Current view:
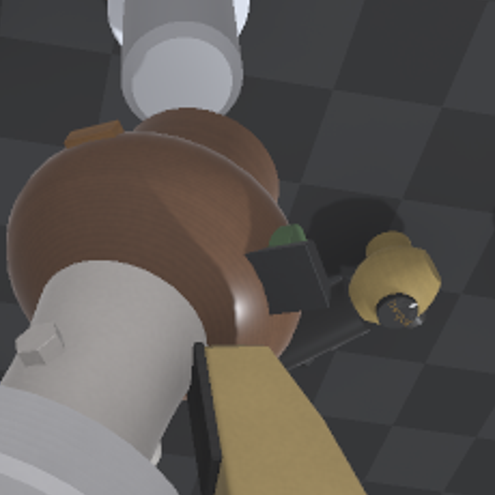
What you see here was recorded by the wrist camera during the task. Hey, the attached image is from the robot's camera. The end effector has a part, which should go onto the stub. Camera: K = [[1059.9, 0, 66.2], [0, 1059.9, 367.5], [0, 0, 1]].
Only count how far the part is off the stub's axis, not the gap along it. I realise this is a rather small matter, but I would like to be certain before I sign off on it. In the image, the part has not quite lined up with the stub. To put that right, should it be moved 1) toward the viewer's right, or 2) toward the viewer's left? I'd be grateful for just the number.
2
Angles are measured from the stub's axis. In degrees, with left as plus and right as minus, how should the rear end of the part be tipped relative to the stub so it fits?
-18°
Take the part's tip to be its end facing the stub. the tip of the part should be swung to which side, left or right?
left
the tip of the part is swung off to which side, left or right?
right
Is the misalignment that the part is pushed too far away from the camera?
Yes
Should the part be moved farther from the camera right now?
No
